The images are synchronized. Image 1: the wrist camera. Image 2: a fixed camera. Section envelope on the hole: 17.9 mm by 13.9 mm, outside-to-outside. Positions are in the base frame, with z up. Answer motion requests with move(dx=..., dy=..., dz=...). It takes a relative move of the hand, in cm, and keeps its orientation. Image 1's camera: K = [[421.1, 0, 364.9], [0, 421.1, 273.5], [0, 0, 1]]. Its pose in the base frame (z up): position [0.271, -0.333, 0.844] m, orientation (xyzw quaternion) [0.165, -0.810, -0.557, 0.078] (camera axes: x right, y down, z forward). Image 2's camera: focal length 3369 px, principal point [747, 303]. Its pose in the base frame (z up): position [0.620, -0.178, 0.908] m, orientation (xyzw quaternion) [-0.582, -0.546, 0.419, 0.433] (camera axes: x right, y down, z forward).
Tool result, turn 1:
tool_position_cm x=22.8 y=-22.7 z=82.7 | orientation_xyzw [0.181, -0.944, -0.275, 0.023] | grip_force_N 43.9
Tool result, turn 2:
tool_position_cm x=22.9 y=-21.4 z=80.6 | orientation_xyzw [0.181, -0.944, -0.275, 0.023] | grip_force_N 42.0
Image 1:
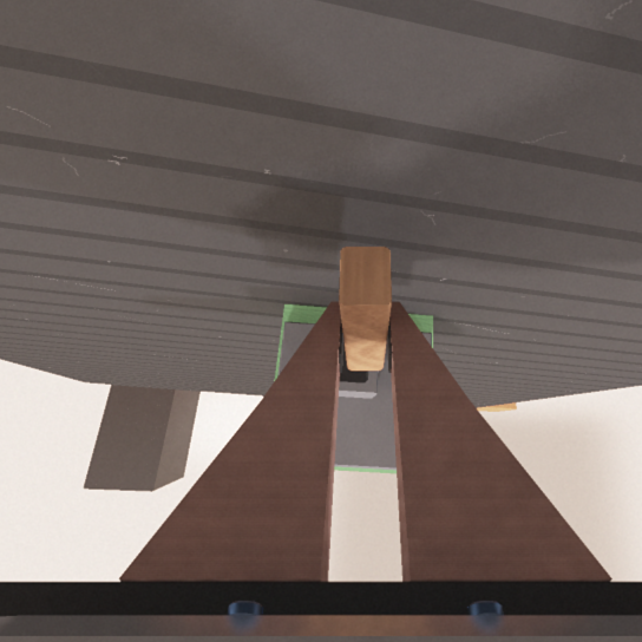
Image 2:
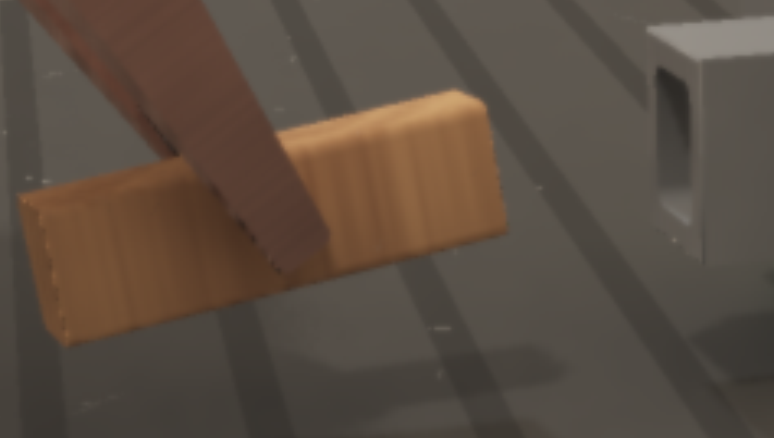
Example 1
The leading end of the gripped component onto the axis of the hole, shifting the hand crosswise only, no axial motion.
move(dx=0.3, dy=0.1, dz=0.1)

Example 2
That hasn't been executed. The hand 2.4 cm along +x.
move(dx=2.4, dy=0.0, dz=0.0)
